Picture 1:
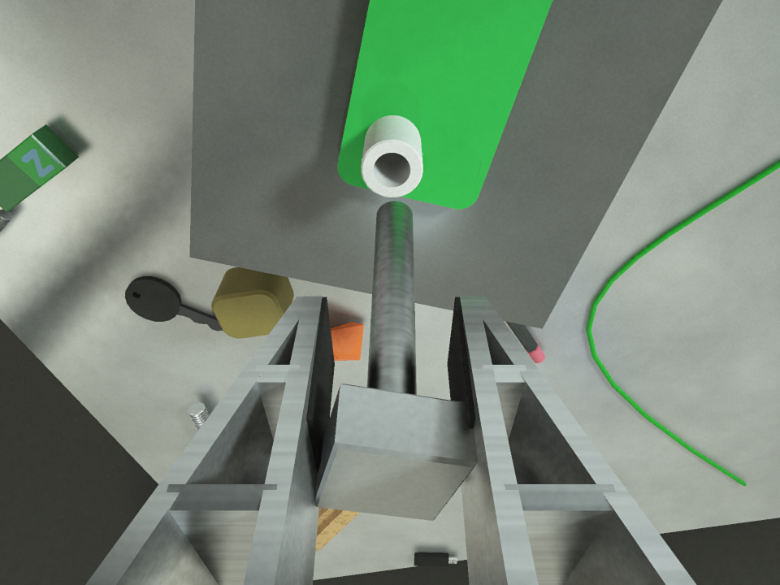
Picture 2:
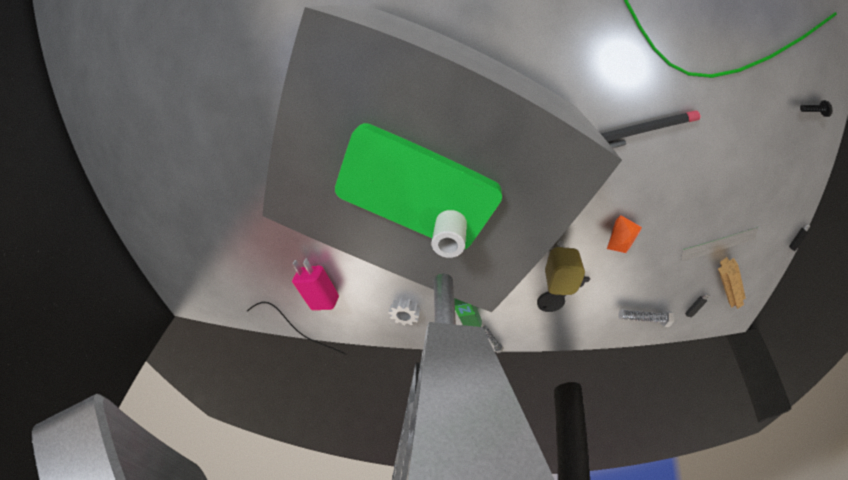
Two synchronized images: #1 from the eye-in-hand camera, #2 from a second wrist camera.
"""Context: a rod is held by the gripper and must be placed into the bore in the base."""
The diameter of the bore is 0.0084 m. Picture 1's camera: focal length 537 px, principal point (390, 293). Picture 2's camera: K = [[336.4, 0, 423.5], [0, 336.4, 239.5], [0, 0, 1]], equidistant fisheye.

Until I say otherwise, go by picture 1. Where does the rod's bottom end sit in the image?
(394, 216)
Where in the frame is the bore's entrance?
(391, 170)
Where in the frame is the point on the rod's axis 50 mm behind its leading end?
(390, 453)
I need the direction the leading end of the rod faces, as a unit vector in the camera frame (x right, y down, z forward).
[0.01, -0.71, 0.70]
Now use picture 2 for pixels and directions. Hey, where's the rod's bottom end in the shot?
(443, 280)
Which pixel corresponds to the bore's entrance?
(448, 245)
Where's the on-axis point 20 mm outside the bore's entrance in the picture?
(443, 279)
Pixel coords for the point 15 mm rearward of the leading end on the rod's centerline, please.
(444, 312)
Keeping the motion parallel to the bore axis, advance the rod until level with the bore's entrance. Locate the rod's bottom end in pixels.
(448, 244)
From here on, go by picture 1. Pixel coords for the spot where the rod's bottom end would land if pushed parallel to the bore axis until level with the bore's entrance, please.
(395, 170)
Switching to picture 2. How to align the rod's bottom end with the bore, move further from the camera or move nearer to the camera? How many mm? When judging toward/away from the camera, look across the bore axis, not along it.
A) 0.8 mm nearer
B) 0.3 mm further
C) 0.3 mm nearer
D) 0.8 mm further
D
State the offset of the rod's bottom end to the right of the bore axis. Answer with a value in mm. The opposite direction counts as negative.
0.1
